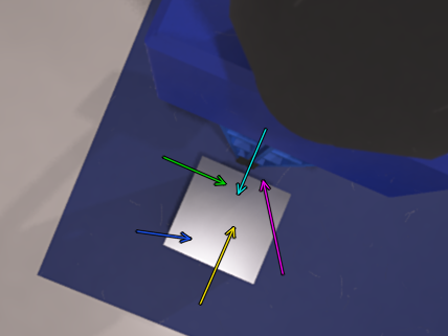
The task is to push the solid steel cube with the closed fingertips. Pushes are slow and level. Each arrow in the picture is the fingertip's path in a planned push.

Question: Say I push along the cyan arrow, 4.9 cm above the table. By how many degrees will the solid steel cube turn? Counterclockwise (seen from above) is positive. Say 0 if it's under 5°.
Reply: 0
